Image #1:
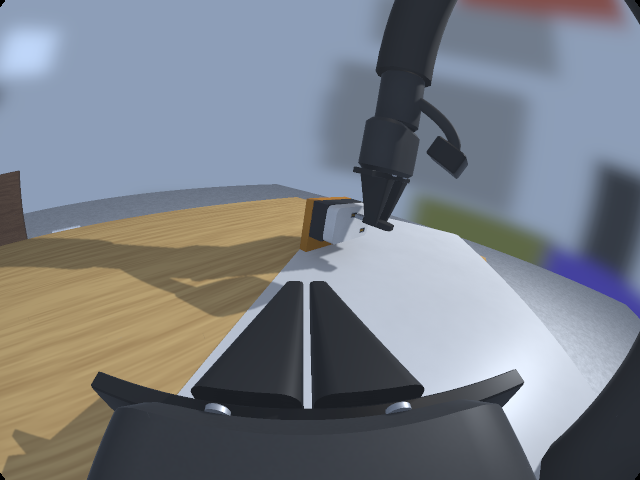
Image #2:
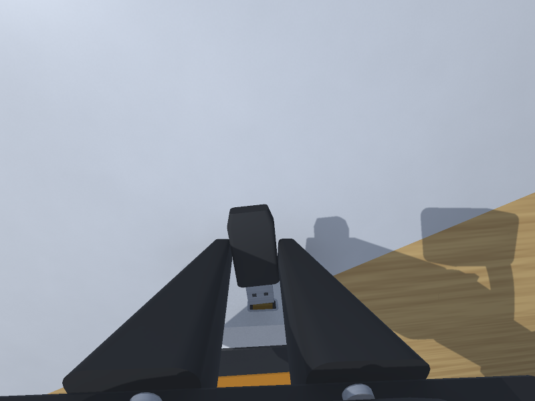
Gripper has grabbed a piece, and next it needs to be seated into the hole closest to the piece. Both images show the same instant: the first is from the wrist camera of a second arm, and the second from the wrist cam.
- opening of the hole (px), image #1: (354, 215)
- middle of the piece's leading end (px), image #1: (356, 215)
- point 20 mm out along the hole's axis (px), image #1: (367, 219)
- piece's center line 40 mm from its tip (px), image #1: (386, 226)
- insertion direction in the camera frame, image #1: [-0.76, -0.32, 0.56]
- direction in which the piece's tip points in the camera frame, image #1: [-0.82, -0.35, 0.45]
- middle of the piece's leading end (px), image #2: (261, 300)
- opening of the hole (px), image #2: (262, 304)
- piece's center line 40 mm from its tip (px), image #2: (251, 225)
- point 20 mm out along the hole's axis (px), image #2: (263, 272)
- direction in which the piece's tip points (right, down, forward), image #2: [0.09, 0.92, 0.37]
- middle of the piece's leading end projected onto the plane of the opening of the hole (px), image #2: (261, 305)
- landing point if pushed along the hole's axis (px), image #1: (354, 214)
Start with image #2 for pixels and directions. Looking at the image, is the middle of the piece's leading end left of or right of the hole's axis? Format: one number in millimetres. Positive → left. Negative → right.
+0.7
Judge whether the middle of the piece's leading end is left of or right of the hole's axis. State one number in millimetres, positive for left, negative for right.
+0.7
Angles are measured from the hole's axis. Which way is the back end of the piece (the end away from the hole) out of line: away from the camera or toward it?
Away from the camera
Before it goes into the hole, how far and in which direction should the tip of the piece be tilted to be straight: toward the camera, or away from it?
3° away from the camera
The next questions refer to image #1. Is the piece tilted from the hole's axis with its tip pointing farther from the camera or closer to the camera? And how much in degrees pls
closer, 7°
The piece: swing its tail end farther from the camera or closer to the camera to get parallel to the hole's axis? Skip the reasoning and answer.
closer
